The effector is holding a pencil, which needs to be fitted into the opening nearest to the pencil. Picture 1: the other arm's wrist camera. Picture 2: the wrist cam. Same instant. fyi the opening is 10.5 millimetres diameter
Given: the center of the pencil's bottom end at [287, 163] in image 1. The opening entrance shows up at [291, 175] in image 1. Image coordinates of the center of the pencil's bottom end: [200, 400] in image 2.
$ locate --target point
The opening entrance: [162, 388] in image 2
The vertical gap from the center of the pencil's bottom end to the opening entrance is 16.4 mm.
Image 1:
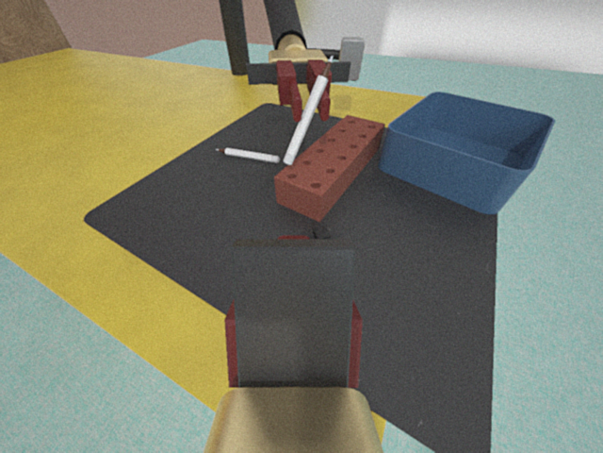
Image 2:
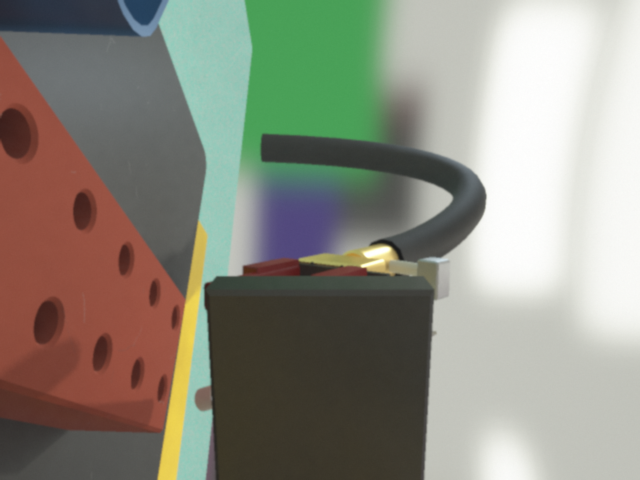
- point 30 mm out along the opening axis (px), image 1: [290, 151]
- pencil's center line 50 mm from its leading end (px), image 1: [306, 117]
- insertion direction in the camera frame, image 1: [0.03, 0.69, 0.73]
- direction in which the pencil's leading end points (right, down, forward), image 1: [-0.40, 0.84, 0.38]
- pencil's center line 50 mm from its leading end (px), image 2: [297, 372]
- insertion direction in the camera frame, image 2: [-1.00, -0.04, -0.01]
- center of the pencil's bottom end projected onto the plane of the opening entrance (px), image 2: [163, 398]
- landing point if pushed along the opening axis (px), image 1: [287, 175]

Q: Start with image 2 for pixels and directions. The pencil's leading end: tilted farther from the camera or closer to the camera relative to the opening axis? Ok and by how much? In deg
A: farther, 31.0°

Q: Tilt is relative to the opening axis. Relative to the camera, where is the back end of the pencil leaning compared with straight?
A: Toward the camera

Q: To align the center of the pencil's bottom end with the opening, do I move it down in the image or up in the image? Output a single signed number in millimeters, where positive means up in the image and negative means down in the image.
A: 4.0

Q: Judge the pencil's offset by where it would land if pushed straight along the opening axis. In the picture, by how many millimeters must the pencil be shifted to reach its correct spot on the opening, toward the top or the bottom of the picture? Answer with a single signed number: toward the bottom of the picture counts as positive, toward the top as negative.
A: -4.0 mm

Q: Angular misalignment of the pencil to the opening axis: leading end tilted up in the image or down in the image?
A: down

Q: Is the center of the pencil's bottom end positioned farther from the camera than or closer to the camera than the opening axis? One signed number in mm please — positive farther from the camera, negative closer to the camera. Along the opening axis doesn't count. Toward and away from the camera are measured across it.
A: 2.3

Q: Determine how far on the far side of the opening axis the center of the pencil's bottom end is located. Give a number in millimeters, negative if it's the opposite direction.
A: 2.3
